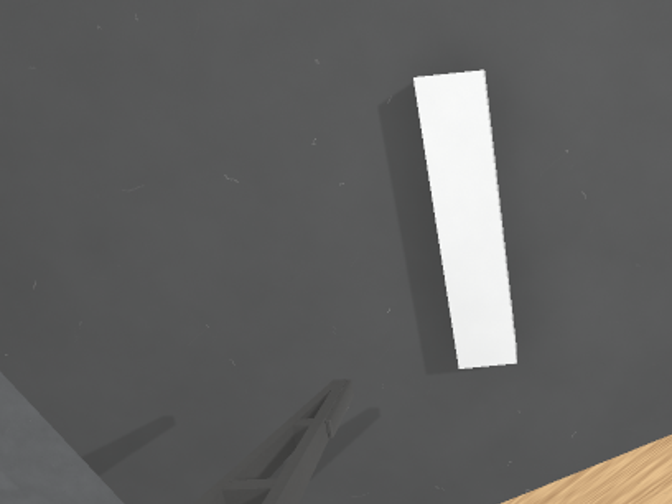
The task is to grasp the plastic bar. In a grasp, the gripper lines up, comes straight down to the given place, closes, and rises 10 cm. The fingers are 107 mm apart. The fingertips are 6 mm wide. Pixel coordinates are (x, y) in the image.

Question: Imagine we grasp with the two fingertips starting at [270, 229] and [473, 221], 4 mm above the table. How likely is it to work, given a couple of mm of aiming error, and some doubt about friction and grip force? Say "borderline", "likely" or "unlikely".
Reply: unlikely
